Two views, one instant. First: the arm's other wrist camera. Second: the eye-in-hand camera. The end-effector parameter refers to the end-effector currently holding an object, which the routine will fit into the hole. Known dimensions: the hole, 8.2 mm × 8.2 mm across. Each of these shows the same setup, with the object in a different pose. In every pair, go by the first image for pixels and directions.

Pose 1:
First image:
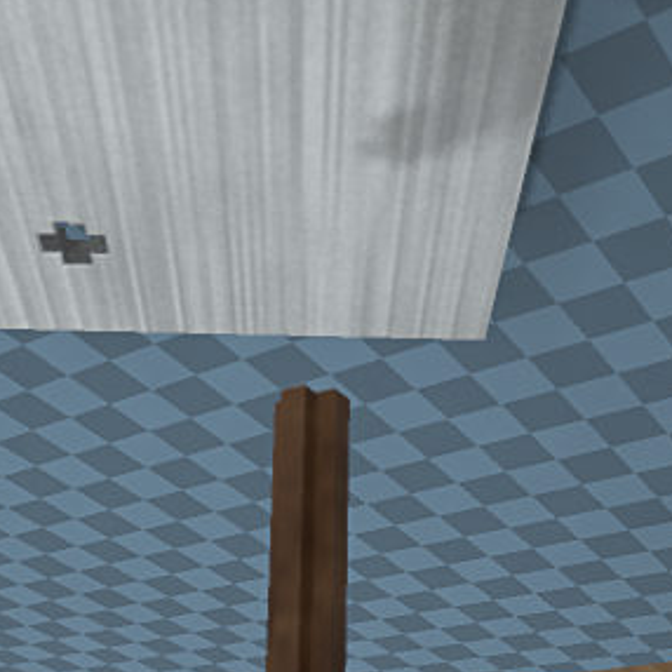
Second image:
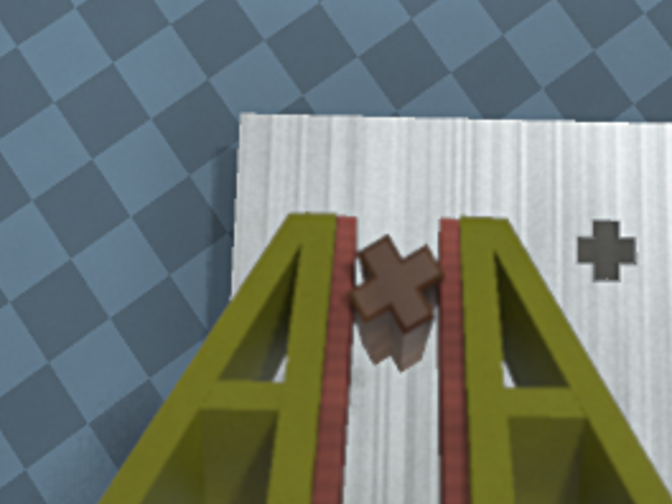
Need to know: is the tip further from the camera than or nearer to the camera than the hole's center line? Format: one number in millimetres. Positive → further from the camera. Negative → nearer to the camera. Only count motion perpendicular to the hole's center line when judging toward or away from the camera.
-14.5
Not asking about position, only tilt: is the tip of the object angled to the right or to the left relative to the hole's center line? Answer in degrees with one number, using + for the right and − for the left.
-1
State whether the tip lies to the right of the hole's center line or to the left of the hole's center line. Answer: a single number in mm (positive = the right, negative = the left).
28.6
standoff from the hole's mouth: 28.1 mm

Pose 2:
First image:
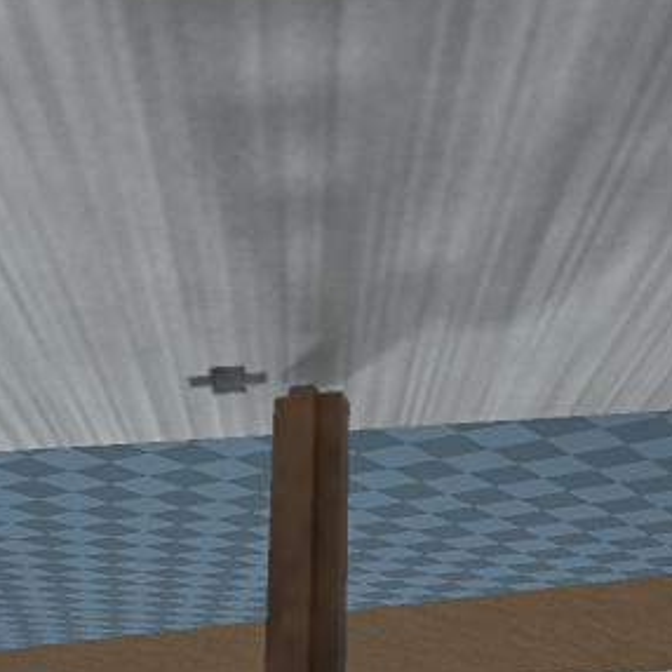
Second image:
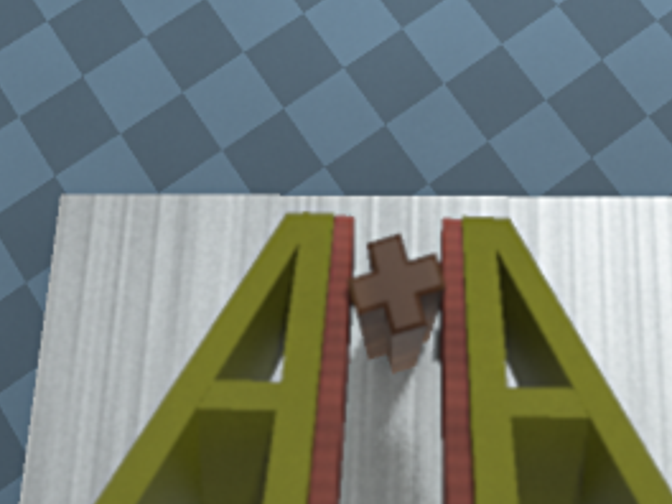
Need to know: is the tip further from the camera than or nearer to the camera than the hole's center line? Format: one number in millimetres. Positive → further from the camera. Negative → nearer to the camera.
0.3
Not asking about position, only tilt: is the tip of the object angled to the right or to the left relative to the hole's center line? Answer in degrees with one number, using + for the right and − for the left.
5
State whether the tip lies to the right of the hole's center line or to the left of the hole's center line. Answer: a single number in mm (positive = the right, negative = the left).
8.8
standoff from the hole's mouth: 2.2 mm

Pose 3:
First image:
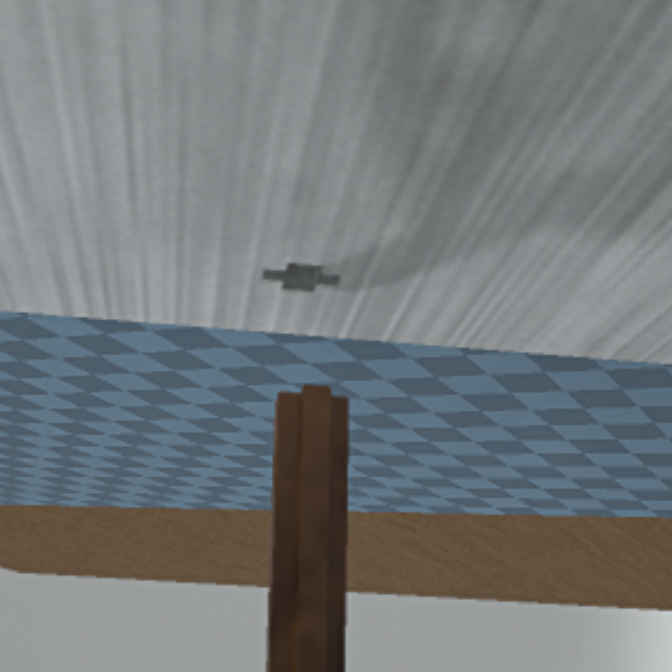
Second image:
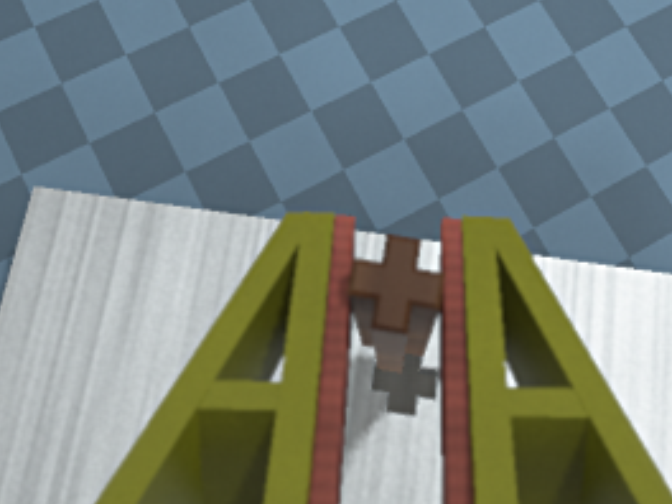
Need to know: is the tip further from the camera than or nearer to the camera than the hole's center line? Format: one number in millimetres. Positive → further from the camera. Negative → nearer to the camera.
2.4
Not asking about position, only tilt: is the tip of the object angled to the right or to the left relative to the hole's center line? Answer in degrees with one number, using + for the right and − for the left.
-1
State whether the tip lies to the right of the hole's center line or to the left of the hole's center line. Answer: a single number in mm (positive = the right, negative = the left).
1.7
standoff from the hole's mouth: 12.3 mm

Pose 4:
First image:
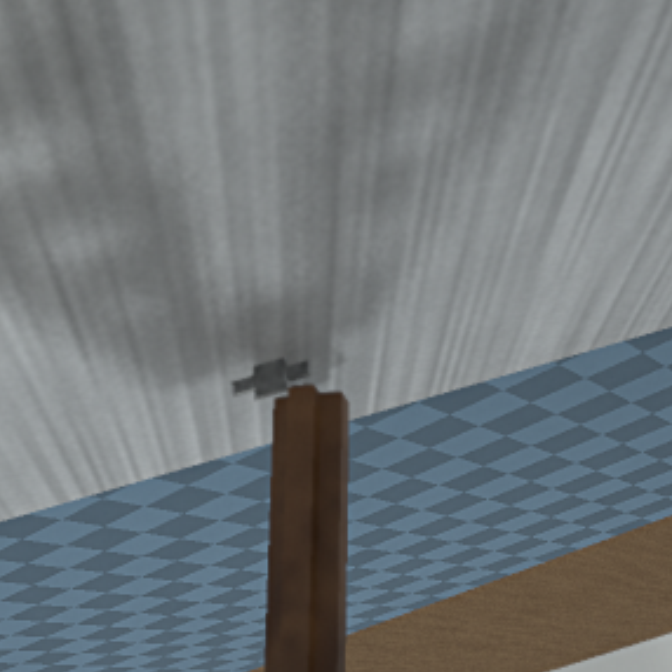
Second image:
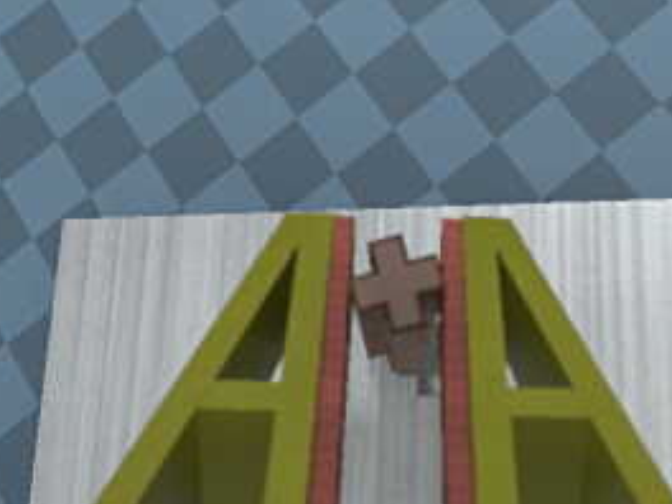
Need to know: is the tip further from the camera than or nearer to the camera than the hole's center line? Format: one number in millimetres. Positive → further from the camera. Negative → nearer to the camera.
2.6
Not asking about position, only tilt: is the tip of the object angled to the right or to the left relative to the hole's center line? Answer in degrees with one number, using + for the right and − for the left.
19
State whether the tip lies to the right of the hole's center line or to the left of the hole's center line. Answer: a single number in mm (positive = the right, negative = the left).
3.4
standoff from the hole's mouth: 2.4 mm

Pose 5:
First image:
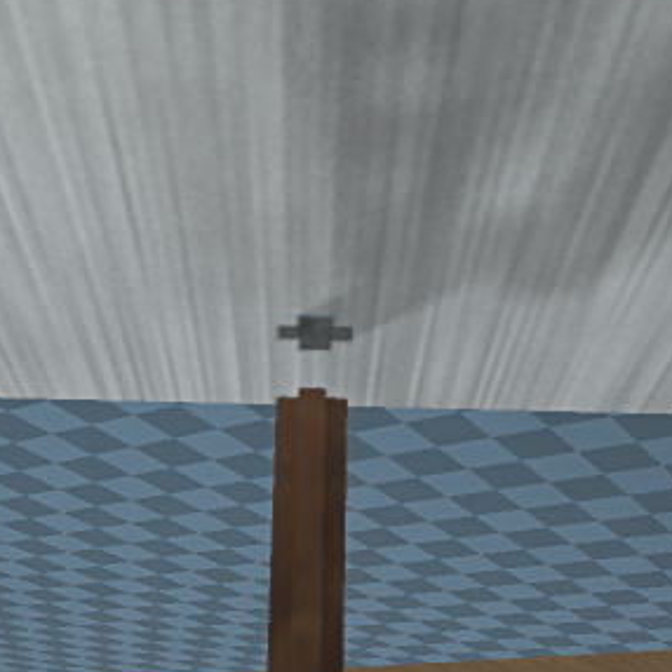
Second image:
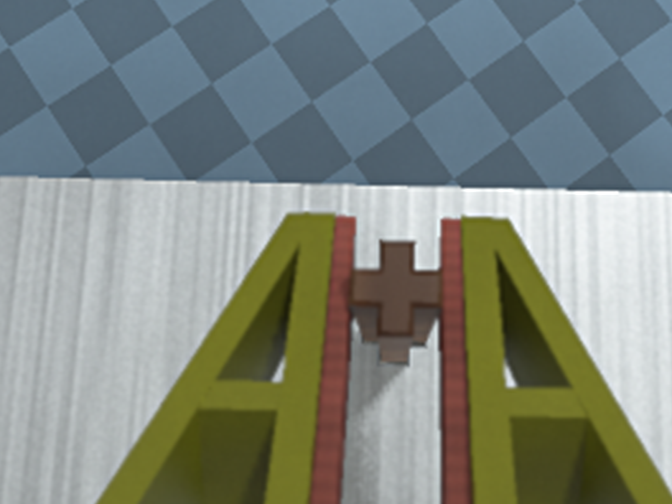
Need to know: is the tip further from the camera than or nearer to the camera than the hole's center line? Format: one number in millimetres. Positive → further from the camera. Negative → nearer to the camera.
-0.2
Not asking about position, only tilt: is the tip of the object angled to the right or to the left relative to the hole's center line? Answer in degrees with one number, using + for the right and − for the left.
0
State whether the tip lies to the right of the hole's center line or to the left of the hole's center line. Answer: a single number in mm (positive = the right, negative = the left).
-0.2
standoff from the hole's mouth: 8.1 mm

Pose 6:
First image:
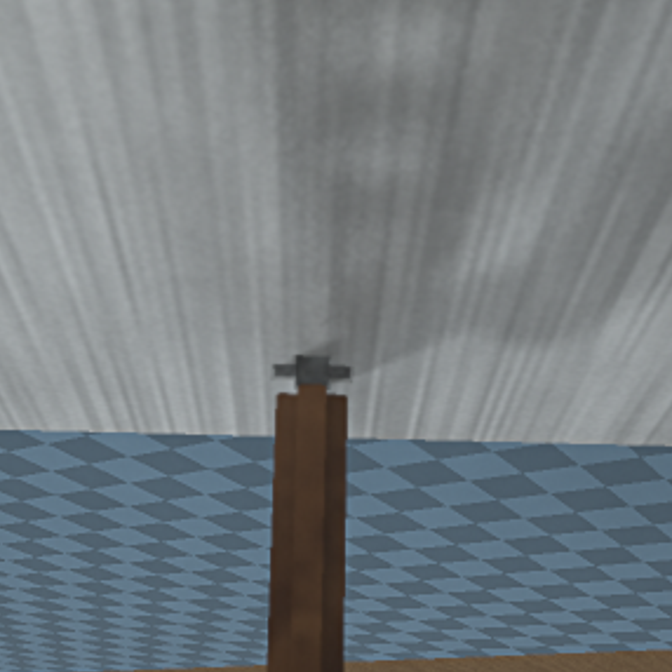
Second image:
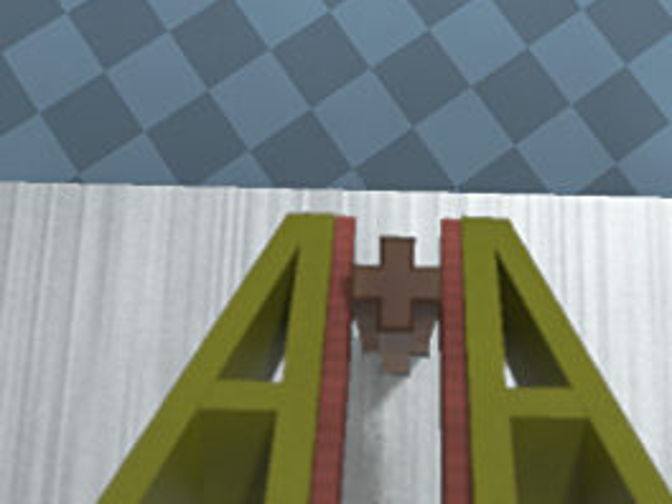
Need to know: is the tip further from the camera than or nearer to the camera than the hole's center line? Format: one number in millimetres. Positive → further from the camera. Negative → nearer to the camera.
0.0
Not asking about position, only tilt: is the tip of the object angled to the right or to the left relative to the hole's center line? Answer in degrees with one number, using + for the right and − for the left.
0
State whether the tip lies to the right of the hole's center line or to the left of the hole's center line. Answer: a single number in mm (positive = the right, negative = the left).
0.0
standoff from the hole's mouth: 2.8 mm
